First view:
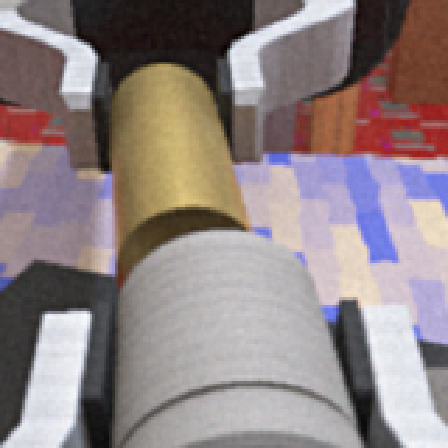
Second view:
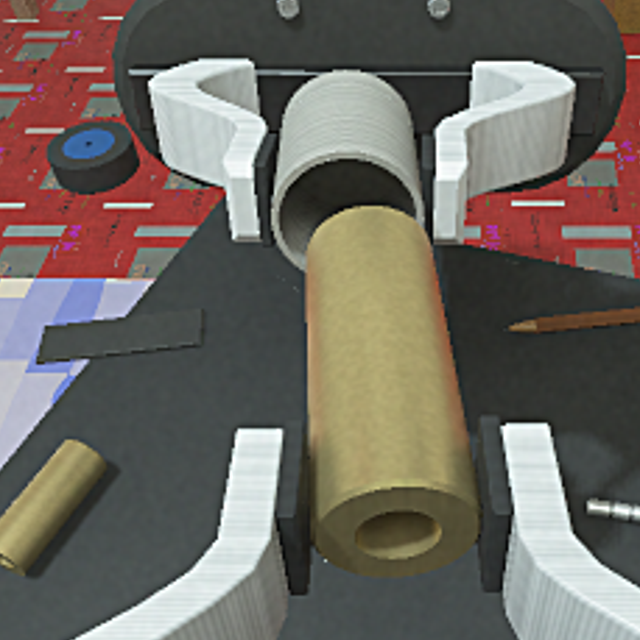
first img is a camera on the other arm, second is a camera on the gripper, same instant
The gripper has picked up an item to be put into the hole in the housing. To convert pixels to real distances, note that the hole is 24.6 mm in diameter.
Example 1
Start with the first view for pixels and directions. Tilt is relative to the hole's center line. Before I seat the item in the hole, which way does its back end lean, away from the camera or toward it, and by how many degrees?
Away from the camera, by 2.1 degrees.
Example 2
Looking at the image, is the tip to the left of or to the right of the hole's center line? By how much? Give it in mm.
3.5 mm left
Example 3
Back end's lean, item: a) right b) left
b
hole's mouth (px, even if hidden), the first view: (218, 313)
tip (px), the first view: (188, 269)
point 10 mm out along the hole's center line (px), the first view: (212, 269)
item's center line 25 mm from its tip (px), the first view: (174, 186)
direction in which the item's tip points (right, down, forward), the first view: [0.14, 0.58, -0.80]
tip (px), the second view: (369, 259)
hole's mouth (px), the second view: (347, 221)
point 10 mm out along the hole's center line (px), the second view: (348, 254)
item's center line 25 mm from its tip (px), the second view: (379, 363)
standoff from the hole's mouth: 11.0 mm
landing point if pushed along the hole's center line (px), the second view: (367, 223)
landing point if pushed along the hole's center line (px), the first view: (192, 318)
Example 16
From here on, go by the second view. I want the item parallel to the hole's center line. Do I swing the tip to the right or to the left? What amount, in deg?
2.4 degrees right
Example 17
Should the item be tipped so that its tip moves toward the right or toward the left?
Its tip should move toward the right.
